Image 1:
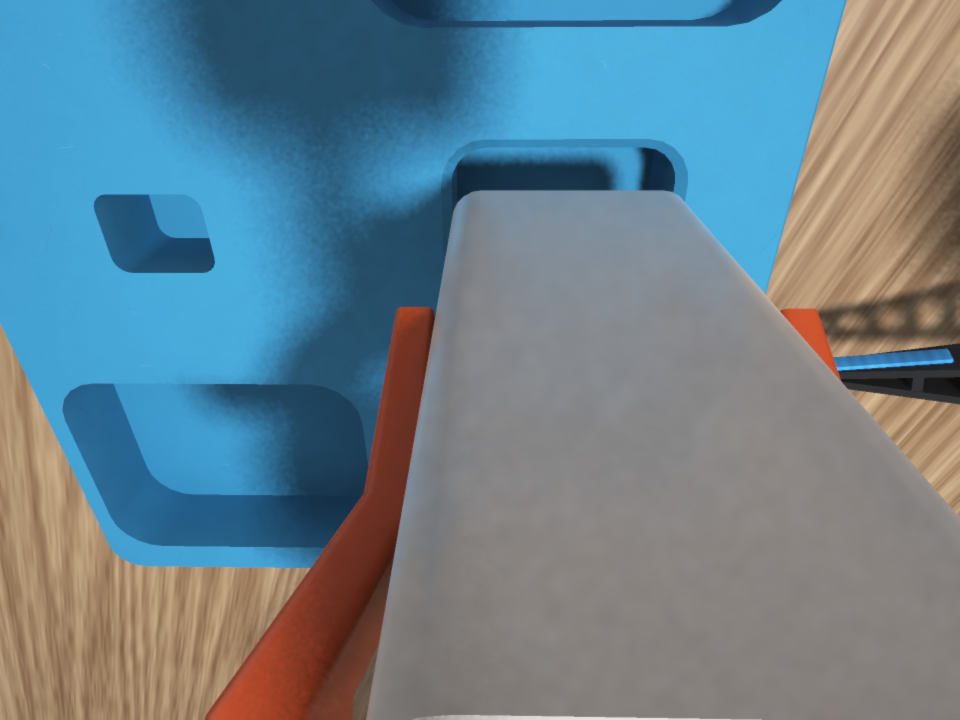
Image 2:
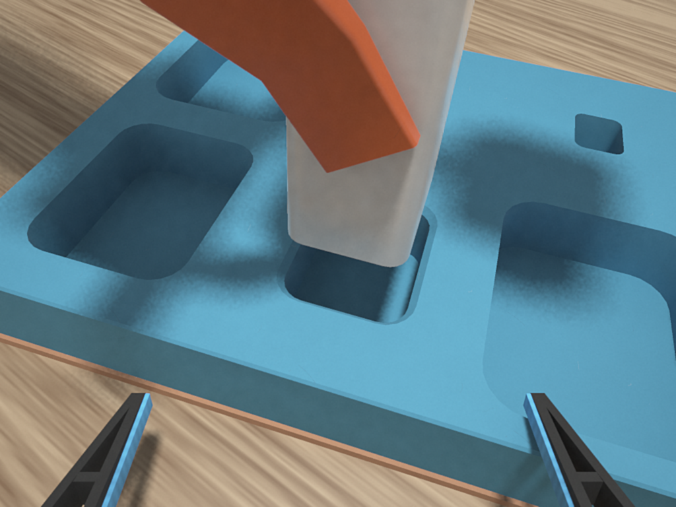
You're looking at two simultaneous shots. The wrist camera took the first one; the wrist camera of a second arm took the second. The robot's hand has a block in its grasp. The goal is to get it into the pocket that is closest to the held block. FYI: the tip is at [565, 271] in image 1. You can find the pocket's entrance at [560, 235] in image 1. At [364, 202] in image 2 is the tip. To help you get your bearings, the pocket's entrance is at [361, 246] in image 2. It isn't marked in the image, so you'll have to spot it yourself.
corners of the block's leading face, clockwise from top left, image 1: [456, 193], [686, 193], [660, 340], [460, 339]
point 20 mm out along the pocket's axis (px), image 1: [570, 275]
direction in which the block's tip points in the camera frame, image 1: [0.02, -0.53, 0.85]
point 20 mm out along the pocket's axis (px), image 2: [368, 194]
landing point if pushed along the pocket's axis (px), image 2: [359, 244]
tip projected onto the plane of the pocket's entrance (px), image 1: [557, 239]

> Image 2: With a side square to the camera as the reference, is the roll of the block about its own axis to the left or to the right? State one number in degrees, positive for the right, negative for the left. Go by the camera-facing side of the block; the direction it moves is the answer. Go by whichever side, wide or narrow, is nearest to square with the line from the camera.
-10

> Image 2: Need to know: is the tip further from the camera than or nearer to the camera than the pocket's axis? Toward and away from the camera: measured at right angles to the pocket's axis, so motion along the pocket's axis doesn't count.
further

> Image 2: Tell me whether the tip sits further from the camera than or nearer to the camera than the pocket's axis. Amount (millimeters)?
further, 1 mm

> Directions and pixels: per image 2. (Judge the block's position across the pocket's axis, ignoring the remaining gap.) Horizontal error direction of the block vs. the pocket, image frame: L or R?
L

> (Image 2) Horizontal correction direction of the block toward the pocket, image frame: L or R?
R
